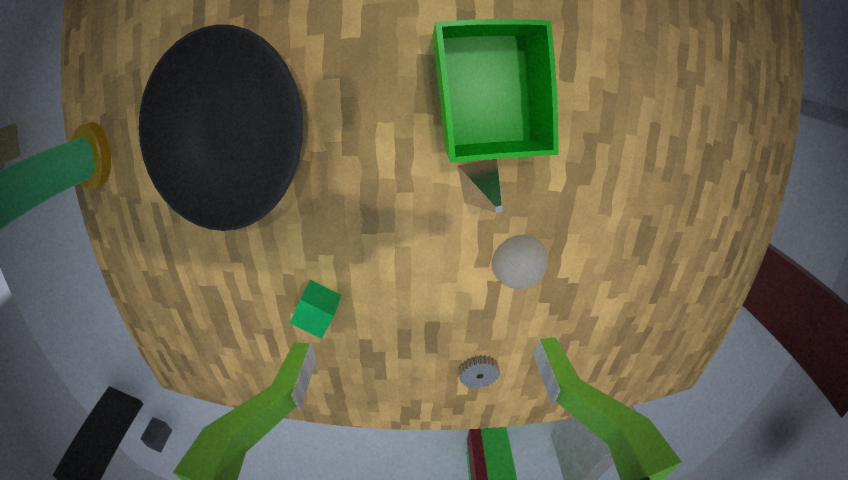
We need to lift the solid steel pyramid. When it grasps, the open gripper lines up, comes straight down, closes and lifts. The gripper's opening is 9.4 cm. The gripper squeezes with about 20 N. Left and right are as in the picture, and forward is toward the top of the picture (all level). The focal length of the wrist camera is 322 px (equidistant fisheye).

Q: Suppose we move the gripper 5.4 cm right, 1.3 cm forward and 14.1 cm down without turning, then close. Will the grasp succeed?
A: Yes.

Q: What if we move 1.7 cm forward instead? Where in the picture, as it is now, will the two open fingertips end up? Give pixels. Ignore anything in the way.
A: (305, 321) and (544, 317)

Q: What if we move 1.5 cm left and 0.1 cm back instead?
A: (282, 351) and (501, 352)

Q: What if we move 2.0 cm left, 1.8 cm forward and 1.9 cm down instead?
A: (277, 291) and (488, 290)

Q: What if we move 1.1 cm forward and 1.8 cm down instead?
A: (319, 305) and (529, 301)
